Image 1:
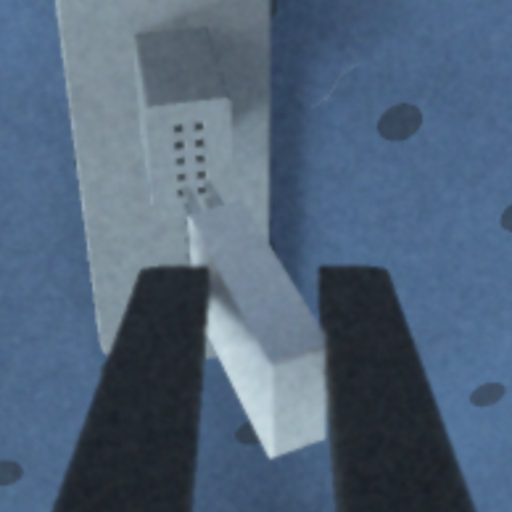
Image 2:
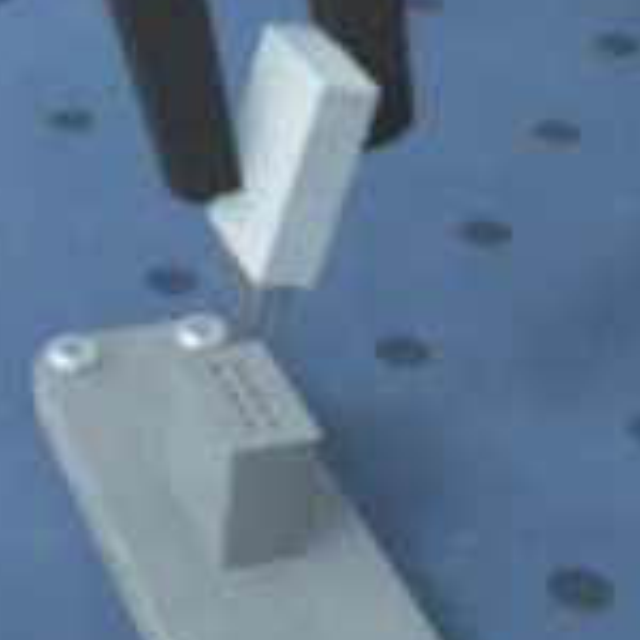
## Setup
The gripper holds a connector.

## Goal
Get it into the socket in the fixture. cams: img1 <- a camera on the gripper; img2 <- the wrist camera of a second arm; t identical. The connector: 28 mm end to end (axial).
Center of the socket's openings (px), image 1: [191, 160]
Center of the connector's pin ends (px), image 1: [197, 220]
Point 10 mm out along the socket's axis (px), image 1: [203, 213]
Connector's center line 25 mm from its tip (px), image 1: [285, 378]
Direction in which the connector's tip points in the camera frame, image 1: [-0.39, -0.52, 0.76]
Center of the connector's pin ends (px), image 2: [244, 301]
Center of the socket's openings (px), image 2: [245, 394]
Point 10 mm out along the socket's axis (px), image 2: [253, 319]
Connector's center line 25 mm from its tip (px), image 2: [312, 87]
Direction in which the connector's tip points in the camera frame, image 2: [-0.15, 0.83, 0.54]
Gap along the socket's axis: 11.9 mm
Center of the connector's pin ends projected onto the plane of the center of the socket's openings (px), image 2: [235, 391]
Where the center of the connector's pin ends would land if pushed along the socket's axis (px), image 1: [184, 156]

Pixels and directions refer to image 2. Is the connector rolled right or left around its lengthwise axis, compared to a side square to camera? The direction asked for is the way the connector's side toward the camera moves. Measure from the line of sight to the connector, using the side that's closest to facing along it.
Right

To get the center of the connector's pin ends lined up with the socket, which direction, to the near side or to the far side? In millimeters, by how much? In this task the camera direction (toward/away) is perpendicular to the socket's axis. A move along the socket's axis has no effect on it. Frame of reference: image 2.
Near side, 0.4 mm

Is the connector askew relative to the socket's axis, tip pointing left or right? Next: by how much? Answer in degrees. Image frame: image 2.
Left, 10.3 degrees

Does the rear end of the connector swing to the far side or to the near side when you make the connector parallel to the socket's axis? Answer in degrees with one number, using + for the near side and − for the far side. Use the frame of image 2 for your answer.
+5.3

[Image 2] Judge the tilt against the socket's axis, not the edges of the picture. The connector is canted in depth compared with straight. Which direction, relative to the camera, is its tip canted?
Toward the camera

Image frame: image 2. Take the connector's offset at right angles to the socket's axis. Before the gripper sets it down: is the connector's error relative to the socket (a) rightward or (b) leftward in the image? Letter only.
b

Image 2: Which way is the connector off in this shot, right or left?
It's off to the left.

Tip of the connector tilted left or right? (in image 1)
Left

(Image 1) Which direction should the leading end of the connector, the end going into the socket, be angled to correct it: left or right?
right

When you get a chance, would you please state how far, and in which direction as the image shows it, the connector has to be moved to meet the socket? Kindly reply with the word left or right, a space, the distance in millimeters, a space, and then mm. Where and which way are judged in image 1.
right 0.8 mm

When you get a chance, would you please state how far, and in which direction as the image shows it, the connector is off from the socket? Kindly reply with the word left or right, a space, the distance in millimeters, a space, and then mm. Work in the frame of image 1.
left 0.8 mm
